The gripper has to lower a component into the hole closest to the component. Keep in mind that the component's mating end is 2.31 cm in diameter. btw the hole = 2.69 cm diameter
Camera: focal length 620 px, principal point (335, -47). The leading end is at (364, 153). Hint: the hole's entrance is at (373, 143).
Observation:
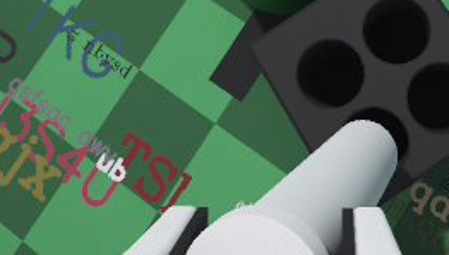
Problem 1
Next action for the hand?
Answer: Swing the component's back end 7° to the right and 8° toward the top of the picture, pivoting on its leading end. Move the component 1.8 mm to the right and 1.6 mm toward the top of the picture. Then slide it straight in.

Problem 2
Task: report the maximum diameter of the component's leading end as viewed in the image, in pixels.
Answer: 63 px

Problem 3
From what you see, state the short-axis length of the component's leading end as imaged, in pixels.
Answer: 58 px

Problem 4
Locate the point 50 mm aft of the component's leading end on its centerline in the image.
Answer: (330, 196)

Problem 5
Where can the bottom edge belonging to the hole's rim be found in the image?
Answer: (374, 180)

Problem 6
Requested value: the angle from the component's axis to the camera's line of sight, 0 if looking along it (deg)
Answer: 17°

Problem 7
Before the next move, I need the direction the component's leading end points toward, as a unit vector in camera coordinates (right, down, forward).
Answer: [0.23, 0.09, 0.97]

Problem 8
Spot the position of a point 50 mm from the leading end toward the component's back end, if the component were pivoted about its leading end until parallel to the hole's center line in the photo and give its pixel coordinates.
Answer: (352, 168)

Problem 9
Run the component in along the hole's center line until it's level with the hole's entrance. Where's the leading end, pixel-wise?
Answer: (369, 148)
